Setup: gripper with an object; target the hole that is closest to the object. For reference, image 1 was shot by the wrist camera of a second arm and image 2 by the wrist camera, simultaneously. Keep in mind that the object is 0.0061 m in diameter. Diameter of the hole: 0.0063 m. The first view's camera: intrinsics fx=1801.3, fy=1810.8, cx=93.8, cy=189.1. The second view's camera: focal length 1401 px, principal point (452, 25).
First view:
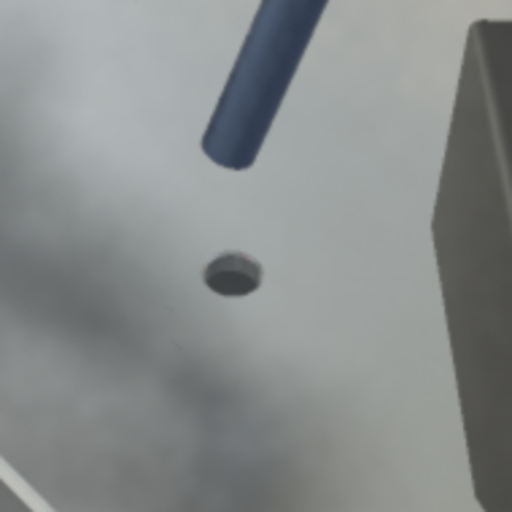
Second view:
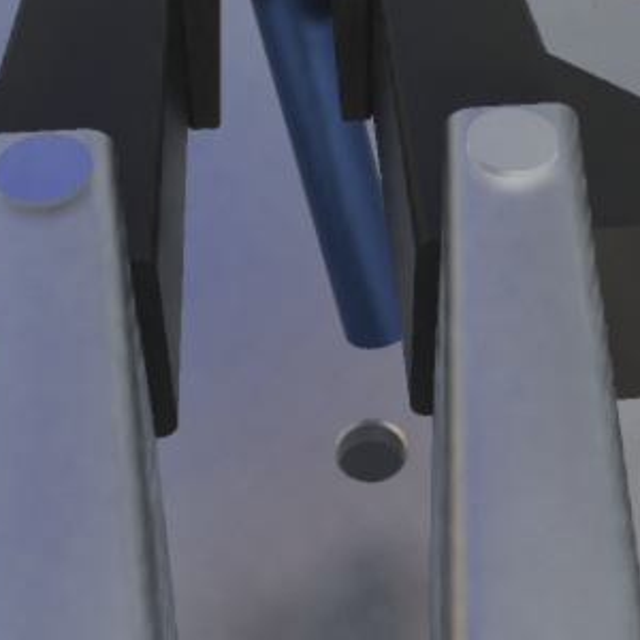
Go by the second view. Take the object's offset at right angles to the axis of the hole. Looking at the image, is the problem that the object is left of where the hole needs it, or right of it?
It's right of it.

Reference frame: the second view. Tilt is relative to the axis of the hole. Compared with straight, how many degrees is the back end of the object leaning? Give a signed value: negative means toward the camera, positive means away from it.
+12°

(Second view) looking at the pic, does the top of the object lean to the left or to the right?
left

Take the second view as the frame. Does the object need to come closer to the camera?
No.
